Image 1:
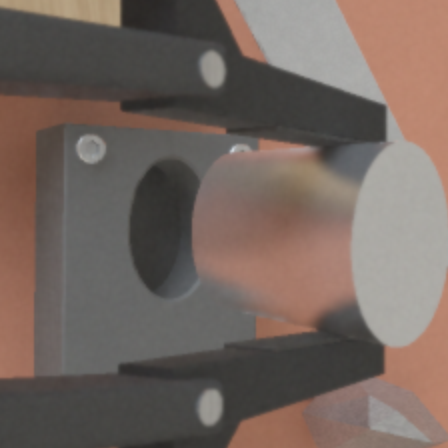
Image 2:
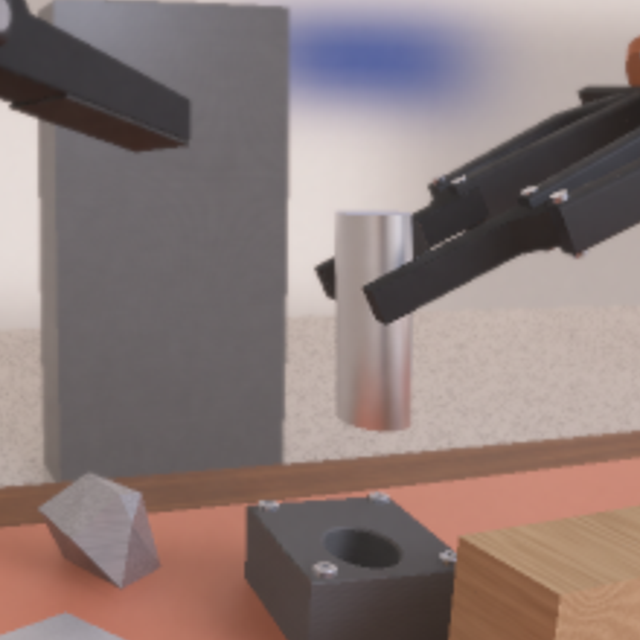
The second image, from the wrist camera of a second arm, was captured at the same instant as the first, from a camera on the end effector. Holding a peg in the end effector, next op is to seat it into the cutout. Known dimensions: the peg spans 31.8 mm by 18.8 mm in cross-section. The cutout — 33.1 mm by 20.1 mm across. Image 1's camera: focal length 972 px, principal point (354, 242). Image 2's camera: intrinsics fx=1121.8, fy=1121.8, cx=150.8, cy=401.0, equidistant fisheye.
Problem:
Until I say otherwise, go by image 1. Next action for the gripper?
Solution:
Move the peg 1.5 mm away from the camera. Then guide it straight in.
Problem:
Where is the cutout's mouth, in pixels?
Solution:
(172, 229)
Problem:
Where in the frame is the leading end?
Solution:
(234, 231)
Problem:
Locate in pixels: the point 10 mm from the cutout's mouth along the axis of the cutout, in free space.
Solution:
(188, 229)
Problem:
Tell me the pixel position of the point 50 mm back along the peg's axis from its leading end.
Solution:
(378, 242)
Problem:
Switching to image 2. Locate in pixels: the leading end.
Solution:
(373, 418)
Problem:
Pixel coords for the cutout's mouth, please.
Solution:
(361, 546)
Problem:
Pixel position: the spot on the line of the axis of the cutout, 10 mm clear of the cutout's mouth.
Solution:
(363, 513)
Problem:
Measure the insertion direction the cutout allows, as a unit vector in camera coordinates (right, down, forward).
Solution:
[0.00, 0.97, 0.23]
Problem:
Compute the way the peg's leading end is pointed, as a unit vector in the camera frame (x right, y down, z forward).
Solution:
[0.04, 0.98, 0.21]
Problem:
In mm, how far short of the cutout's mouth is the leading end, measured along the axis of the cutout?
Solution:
37.4 mm
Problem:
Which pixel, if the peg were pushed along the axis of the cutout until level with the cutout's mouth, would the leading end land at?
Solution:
(366, 545)
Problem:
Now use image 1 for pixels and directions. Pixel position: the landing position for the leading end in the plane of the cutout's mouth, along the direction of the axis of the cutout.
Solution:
(166, 228)
